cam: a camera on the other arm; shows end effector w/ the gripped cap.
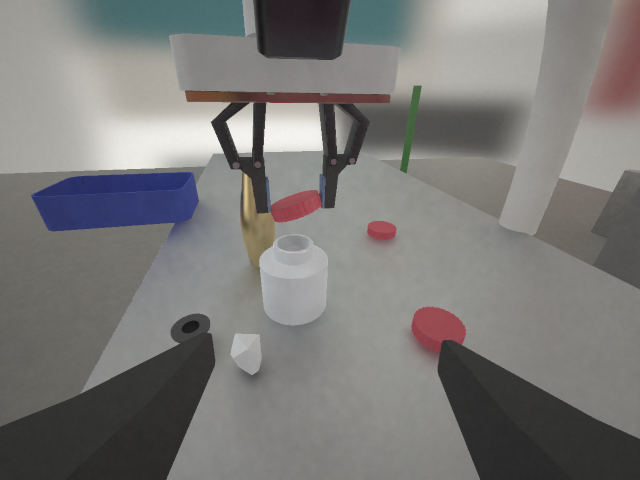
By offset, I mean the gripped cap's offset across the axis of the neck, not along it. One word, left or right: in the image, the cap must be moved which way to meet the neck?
left
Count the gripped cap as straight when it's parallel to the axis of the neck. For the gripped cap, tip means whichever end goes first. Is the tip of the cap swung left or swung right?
It's swung right.
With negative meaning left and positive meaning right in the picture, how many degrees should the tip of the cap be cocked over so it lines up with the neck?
-18°
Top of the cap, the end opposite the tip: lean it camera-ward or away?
Camera-ward
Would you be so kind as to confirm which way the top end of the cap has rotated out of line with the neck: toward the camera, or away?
Away
